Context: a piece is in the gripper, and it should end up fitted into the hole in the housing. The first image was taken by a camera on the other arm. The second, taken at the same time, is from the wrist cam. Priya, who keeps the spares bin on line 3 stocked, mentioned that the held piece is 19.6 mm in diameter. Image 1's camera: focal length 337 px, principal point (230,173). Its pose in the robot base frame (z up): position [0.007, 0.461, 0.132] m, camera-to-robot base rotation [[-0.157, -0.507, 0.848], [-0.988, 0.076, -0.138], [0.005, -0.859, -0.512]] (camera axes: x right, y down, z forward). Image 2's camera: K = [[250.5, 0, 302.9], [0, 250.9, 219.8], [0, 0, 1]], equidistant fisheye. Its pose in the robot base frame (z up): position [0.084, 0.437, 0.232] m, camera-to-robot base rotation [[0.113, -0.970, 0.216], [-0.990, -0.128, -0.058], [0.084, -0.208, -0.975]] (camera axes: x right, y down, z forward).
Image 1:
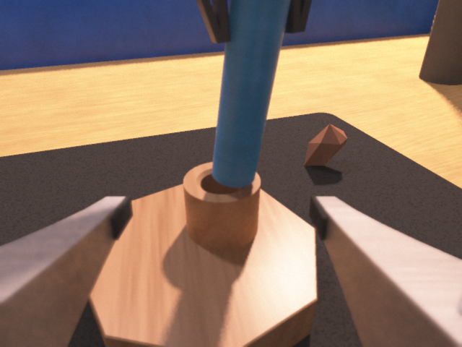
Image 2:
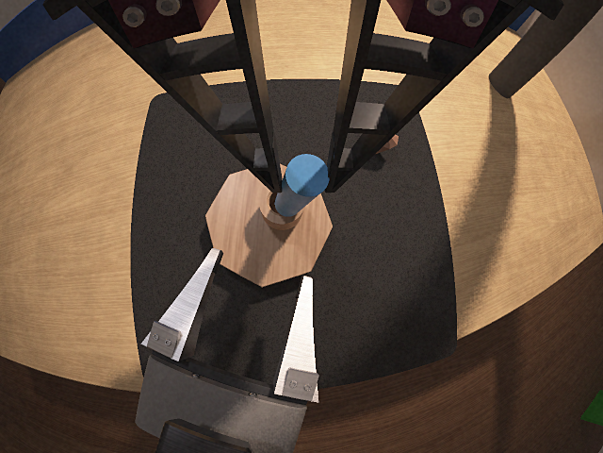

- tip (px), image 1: (233,174)
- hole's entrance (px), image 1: (221,179)
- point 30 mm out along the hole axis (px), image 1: (221,118)
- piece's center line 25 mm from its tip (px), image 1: (241,124)
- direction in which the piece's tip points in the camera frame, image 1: [-0.12, 0.81, 0.58]
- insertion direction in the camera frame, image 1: [-0.01, 0.86, 0.51]
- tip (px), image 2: (288,203)
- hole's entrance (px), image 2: (282,200)
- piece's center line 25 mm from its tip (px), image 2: (292,197)
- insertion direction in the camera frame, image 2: [-0.08, 0.21, 0.97]
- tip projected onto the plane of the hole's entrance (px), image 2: (287,205)
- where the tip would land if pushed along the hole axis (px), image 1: (233,182)

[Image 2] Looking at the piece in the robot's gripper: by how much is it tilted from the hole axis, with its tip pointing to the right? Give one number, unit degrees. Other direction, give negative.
-5.2

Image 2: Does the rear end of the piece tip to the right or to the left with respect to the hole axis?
right

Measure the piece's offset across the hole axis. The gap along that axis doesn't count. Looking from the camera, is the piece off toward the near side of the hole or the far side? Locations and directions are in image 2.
Near side

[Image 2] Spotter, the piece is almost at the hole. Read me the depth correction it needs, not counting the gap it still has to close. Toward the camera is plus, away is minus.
-3 mm

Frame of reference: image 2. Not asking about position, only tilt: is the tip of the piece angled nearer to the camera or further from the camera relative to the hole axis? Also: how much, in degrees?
6.2° further

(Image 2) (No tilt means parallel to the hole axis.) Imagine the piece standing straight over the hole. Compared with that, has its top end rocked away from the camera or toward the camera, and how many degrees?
Toward the camera, 6.2 degrees.

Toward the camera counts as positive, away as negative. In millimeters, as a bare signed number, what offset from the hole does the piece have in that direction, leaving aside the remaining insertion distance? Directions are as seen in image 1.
2

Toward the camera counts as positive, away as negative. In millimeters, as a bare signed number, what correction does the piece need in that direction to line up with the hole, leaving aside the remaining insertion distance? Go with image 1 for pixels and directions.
-2
